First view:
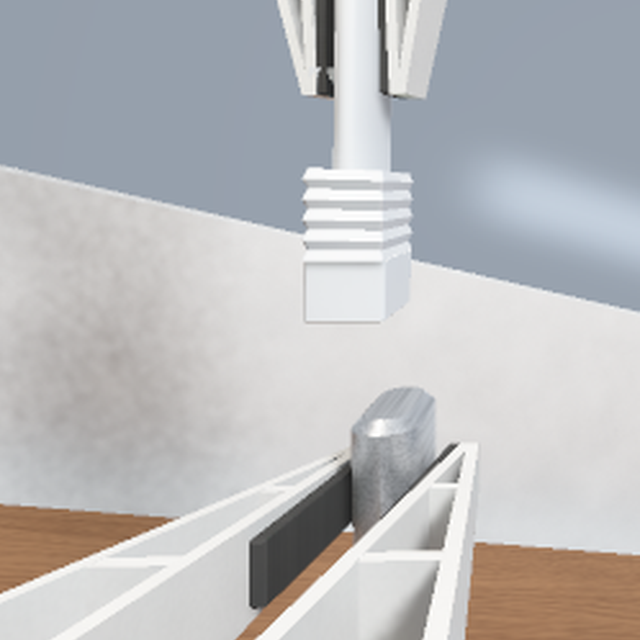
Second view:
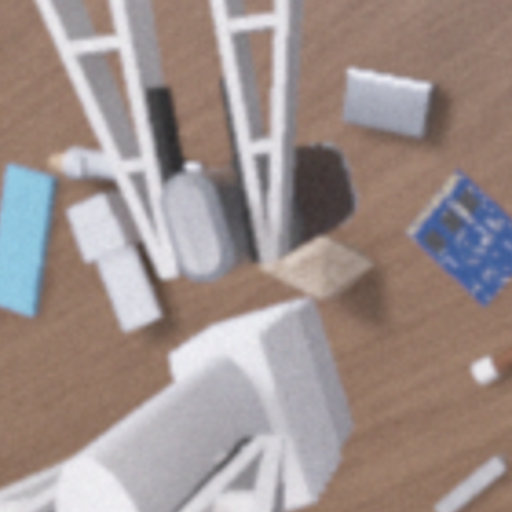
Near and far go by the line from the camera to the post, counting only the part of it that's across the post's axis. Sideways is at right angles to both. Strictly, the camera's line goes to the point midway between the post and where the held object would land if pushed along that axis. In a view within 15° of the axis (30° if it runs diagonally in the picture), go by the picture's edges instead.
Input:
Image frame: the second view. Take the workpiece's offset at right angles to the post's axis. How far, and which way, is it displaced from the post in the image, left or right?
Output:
22.4 mm right
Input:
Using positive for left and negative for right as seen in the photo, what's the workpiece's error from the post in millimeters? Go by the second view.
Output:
-22.4 mm
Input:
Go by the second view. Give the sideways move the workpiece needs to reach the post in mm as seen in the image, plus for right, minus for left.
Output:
-22.4 mm
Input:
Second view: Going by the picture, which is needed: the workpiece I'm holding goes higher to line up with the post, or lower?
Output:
higher
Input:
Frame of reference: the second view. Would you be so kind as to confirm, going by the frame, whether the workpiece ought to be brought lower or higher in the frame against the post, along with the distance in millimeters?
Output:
Higher, 26.1 mm
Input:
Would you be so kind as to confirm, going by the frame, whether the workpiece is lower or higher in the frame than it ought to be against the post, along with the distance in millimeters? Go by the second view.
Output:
Lower, 26.1 mm
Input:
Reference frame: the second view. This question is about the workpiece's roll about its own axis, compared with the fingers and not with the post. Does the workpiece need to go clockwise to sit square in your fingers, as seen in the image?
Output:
Yes
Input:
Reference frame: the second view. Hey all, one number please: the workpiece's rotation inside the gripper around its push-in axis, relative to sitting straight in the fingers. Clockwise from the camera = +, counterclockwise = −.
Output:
-15.8°
